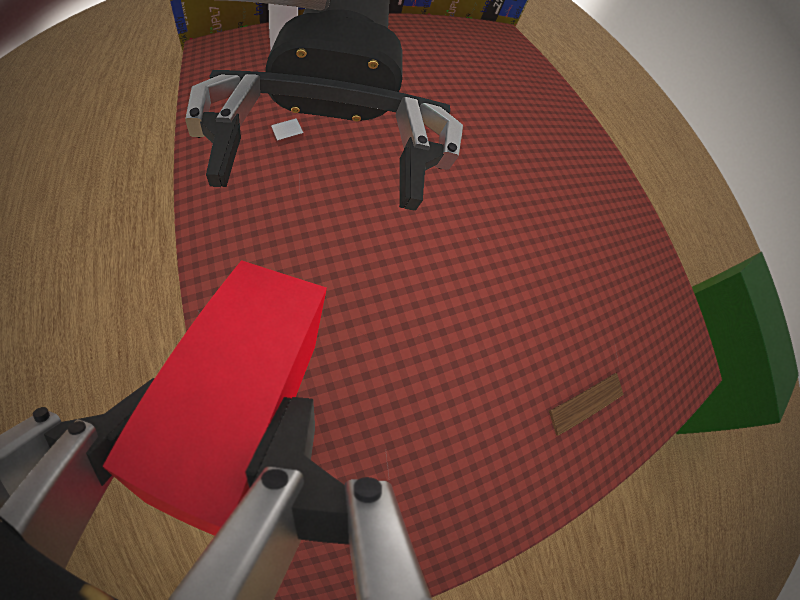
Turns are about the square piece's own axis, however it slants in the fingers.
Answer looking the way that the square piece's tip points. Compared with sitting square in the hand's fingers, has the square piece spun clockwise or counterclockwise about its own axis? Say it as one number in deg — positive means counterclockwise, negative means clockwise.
-14
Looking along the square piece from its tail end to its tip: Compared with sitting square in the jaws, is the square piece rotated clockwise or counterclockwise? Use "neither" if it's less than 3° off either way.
Clockwise
